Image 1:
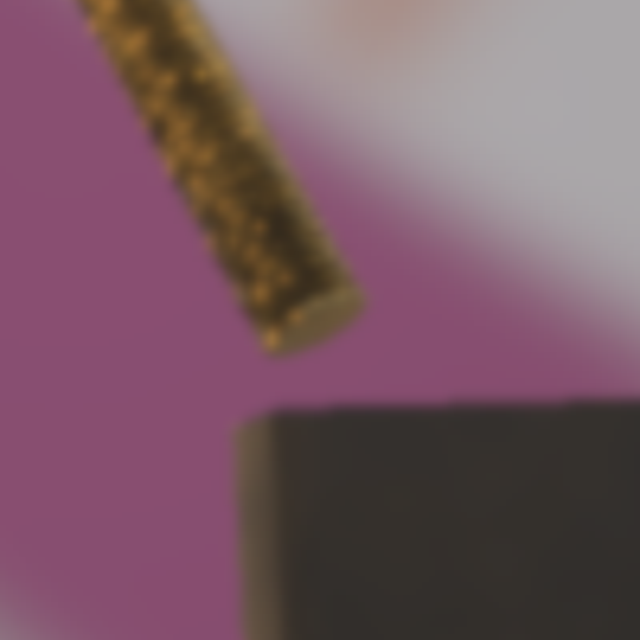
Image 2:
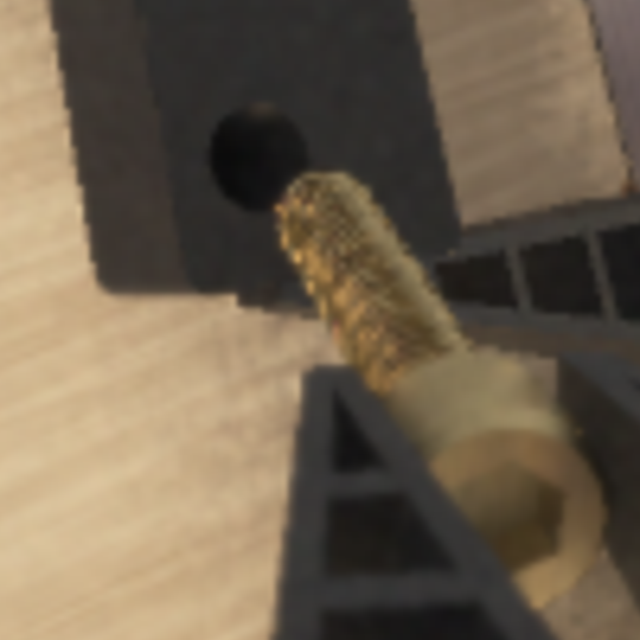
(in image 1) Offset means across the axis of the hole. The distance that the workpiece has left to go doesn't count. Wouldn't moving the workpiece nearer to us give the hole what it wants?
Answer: No

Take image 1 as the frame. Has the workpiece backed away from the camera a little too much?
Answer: No

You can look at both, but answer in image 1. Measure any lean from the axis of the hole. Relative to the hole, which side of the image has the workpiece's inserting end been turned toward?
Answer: Right

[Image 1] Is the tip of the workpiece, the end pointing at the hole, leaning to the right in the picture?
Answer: Yes

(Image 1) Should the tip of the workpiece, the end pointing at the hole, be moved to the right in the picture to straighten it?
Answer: No

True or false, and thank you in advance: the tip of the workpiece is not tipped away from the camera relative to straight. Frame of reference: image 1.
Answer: True

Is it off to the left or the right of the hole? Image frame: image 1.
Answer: left

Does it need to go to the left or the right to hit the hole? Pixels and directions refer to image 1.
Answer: right
